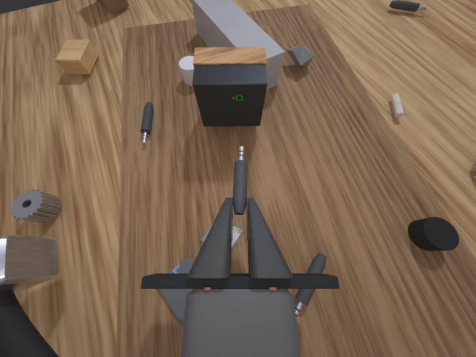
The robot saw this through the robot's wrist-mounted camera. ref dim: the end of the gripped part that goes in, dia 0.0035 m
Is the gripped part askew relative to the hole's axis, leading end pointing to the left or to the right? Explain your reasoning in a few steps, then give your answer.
Leading end at [241, 146]
50 mm back along its center line: [239, 210]
If it were straight, that would be at [243, 210]
The difference has a component of 3.8 px to the left
At about 1.49 px/mm, that's 3.8 / 1.49 = 2.6 mm
Its rear end leans asin(2.6 / 50) = 3° that way, so its leading end points to the right
Answer: Right
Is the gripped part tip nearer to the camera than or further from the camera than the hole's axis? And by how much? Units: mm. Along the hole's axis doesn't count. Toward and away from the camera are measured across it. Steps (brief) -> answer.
Leading end at [241, 146], hole at [239, 97]
Gap along the axis ≈ 42.0 mm
Pushed straight in, it lands at [240, 104]
Its miss has a component of 7.0 px further from the camera
Scale that way ≈ 0.91 px/mm
Offset = 7.0 / 0.91 = 7.7 mm
Answer: Further, 7.7 mm
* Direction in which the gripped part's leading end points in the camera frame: [0.04, -0.92, 0.38]
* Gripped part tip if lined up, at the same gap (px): [240, 141]
